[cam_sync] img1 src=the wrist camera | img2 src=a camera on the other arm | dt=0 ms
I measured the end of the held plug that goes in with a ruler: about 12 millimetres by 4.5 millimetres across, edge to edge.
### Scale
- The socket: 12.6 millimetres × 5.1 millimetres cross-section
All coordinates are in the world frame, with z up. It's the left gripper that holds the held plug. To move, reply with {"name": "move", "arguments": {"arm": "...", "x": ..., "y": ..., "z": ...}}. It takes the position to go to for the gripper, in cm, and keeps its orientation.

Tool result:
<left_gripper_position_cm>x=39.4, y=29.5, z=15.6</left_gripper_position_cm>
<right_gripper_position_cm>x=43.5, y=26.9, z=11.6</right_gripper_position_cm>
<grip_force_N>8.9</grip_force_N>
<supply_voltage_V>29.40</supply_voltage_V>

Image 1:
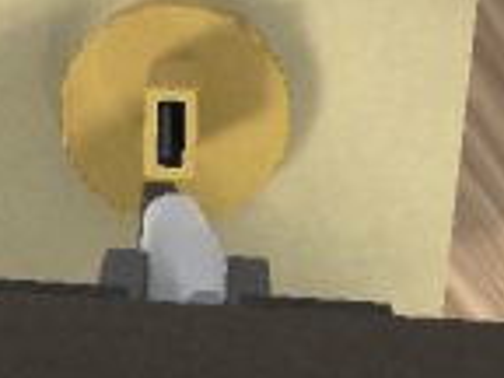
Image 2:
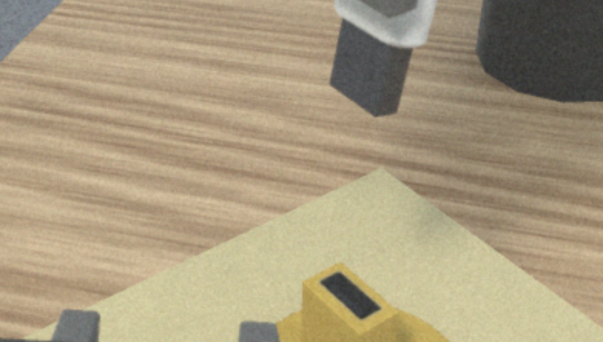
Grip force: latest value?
8.9 N
